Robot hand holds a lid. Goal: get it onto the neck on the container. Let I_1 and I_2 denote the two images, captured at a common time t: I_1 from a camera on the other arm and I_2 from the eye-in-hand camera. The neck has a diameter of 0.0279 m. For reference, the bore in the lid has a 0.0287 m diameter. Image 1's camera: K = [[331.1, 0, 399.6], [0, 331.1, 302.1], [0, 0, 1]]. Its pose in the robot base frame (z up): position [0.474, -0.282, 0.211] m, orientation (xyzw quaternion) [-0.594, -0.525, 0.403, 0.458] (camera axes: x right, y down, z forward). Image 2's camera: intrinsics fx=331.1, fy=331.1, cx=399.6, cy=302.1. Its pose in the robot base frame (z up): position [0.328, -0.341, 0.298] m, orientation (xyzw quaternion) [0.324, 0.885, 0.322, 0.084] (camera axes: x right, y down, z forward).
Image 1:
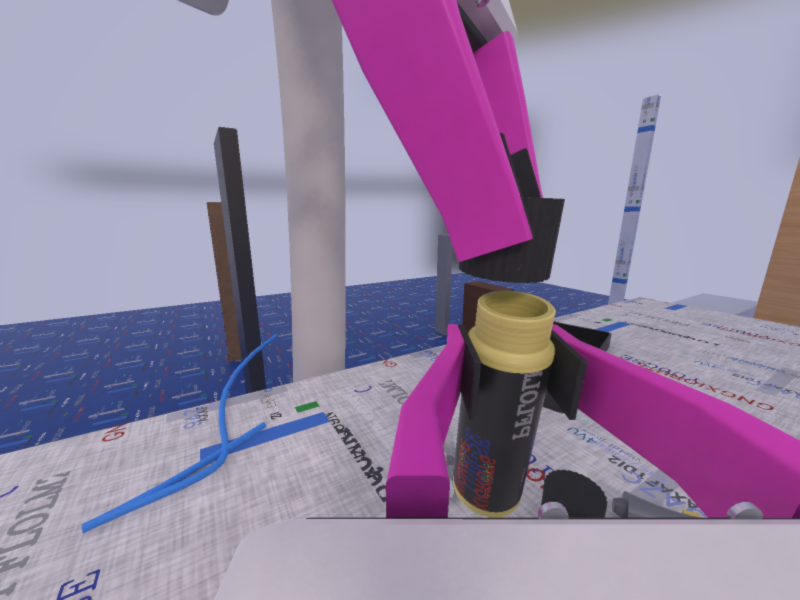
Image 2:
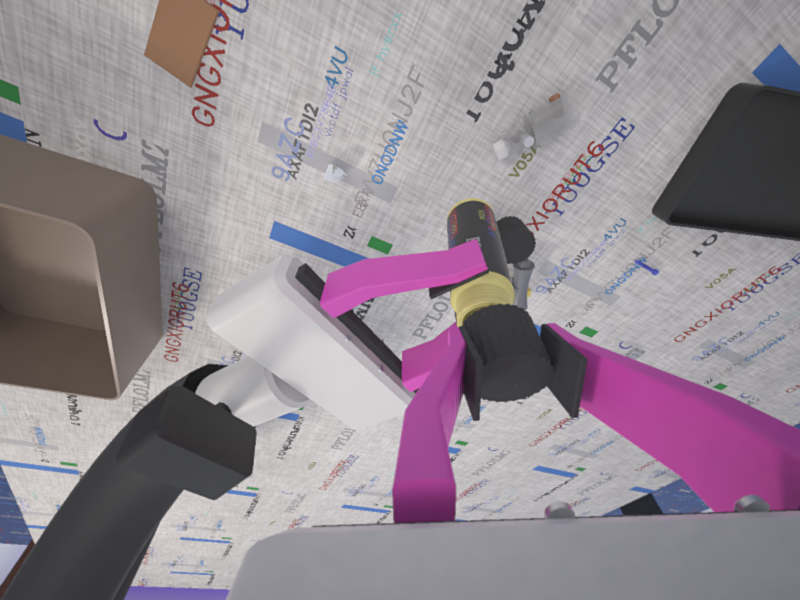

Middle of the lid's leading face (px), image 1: (502, 271)
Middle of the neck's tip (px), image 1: (515, 303)
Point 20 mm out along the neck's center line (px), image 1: (524, 252)
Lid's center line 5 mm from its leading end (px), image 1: (504, 258)
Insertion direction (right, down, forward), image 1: [0.00, 0.91, 0.41]
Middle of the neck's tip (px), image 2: (485, 322)
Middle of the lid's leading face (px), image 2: (495, 329)
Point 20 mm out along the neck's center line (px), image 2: (490, 354)
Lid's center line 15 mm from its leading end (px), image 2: (503, 356)
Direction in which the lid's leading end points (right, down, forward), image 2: [-0.02, -0.68, 0.73]
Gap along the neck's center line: 11.0 mm
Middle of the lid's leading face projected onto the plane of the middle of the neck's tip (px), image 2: (492, 312)
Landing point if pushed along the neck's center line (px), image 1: (499, 298)

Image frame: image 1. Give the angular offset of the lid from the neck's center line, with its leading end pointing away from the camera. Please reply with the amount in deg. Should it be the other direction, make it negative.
-6

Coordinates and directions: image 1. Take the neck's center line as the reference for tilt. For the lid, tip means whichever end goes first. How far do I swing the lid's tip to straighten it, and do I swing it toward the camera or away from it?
6°, away from the camera

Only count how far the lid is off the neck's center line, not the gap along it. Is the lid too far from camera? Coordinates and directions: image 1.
Yes

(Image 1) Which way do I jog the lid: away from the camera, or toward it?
toward
